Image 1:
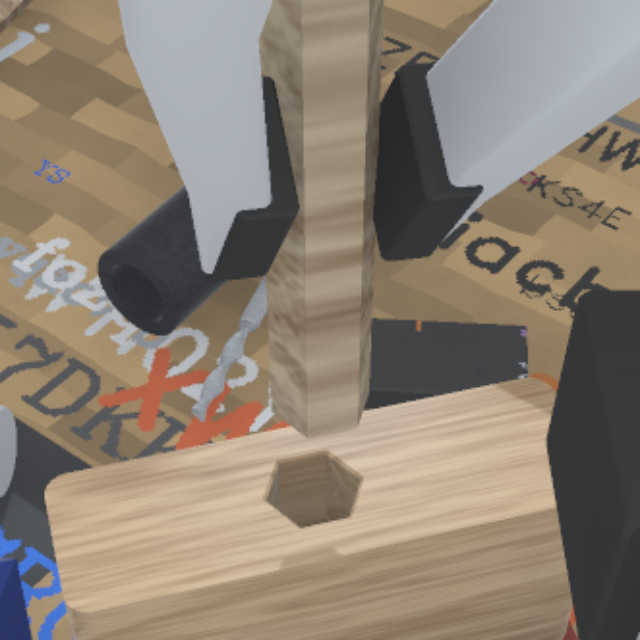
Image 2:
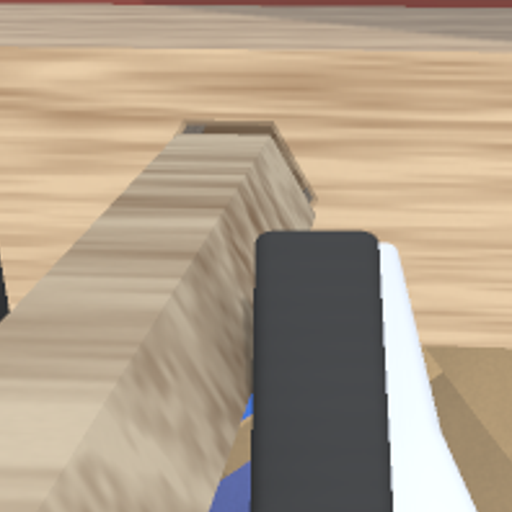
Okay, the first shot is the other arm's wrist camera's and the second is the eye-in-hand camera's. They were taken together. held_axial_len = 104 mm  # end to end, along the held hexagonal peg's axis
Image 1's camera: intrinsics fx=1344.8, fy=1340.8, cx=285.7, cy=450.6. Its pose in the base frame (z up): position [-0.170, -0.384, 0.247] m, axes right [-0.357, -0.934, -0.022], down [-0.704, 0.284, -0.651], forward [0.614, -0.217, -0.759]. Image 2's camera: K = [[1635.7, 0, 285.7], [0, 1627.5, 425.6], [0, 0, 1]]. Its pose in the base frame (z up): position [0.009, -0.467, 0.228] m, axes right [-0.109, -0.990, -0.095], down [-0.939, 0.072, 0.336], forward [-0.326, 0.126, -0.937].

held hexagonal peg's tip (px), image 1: (320, 401)
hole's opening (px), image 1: (313, 488)
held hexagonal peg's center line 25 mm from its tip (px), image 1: (320, 296)
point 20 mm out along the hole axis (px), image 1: (312, 415)
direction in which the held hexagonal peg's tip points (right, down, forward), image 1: [0.02, 0.65, 0.76]
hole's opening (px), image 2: (229, 198)
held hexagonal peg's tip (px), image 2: (224, 213)
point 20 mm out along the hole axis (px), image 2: (202, 240)
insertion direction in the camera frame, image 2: [0.09, -0.34, 0.94]
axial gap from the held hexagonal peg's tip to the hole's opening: 20.1 mm
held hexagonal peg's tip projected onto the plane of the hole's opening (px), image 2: (249, 173)
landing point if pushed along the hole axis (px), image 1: (321, 474)

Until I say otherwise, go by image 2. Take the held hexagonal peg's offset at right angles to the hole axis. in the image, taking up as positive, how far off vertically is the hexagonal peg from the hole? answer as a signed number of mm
+2.7 mm

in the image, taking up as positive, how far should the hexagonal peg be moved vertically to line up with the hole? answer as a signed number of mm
-2.7 mm

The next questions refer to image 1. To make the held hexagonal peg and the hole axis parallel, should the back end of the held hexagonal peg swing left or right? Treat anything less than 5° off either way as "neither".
neither
